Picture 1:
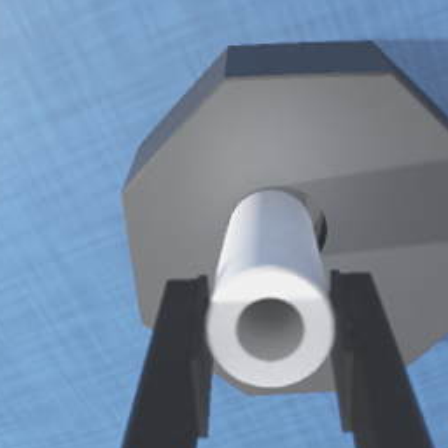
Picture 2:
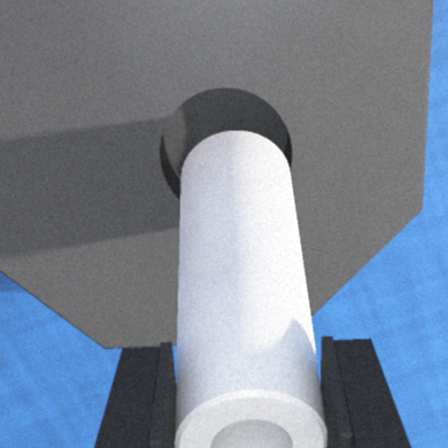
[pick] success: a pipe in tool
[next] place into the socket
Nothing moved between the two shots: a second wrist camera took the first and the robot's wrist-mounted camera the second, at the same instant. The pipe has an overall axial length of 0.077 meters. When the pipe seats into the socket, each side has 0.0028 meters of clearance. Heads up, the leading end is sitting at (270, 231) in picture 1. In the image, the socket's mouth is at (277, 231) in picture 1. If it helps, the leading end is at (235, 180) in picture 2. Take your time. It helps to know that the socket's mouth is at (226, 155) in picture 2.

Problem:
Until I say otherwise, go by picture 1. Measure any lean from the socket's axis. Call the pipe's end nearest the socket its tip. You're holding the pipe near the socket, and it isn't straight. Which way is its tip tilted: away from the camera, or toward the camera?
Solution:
away
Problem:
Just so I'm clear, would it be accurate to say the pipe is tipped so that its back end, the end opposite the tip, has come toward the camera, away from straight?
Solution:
Yes
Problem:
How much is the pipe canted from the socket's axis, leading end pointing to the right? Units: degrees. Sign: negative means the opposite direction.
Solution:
1
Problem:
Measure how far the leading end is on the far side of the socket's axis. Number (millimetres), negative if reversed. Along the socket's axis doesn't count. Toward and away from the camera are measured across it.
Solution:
-3.6
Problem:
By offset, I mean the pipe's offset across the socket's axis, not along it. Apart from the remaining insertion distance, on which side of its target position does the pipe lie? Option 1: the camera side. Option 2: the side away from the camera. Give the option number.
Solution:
1
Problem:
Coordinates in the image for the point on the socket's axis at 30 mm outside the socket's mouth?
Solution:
(280, 285)
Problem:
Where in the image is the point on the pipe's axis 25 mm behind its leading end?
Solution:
(270, 254)
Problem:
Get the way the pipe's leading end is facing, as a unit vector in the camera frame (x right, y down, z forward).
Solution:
[-0.02, -0.32, 0.95]
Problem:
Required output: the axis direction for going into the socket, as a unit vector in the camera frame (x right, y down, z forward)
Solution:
[-0.04, -0.54, 0.84]
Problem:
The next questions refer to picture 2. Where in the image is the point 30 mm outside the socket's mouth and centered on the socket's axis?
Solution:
(225, 199)
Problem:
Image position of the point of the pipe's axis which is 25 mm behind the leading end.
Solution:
(239, 248)
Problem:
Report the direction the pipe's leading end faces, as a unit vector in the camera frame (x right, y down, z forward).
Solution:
[-0.05, -0.69, 0.72]
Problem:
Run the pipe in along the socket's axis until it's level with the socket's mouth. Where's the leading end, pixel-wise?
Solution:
(235, 171)
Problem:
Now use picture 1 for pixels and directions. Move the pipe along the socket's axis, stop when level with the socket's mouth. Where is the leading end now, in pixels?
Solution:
(270, 221)
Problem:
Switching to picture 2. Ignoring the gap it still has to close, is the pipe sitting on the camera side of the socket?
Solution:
No
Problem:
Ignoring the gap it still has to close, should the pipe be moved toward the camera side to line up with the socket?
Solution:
Yes
